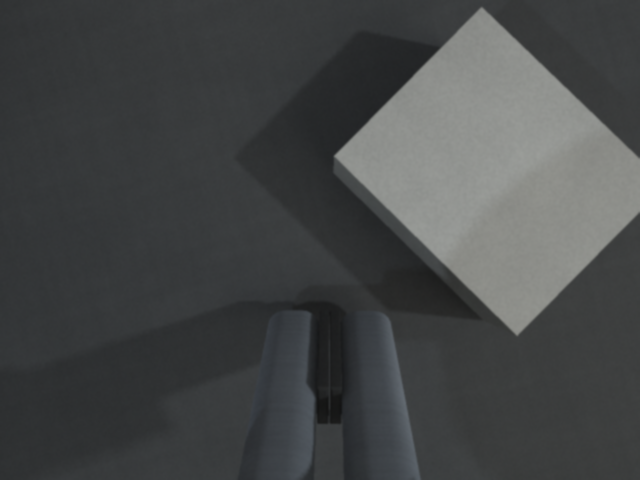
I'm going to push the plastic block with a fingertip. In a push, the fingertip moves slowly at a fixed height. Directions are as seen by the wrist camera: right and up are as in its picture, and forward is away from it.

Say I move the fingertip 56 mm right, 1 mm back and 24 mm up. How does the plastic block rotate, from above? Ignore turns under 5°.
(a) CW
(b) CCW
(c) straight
b

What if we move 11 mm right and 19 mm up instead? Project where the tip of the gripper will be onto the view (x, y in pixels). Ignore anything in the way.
[373, 249]

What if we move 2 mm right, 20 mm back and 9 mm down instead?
[342, 382]
